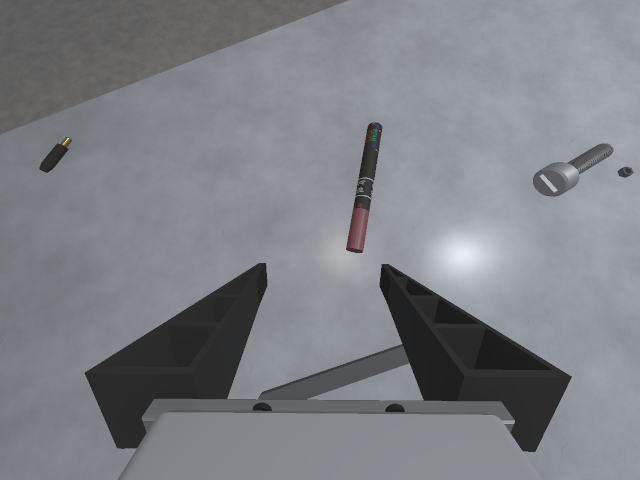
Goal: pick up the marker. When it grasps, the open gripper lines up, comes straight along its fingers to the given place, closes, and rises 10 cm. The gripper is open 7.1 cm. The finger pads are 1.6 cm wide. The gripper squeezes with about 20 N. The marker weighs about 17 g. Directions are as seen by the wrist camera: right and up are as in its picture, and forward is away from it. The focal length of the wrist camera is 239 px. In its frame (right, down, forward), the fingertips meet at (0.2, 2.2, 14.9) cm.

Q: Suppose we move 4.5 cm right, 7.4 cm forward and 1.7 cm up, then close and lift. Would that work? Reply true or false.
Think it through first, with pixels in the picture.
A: Open fingertips: (332, 245) and (408, 245)
Their height above the table: 1.0 cm
Way in: clear.
The fingers overlap it by 0.8 cm from their tips.
Width at the pads: 1.5 cm
Once gripped, the pads press on it head-on.
Weight: about 17 g
Center of mass: (365, 184)
The pads can hold that.
Answer: true

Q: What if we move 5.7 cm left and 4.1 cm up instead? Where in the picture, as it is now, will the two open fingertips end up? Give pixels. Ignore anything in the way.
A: (175, 207) and (289, 208)

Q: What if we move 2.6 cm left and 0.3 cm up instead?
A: (225, 270) and (338, 270)
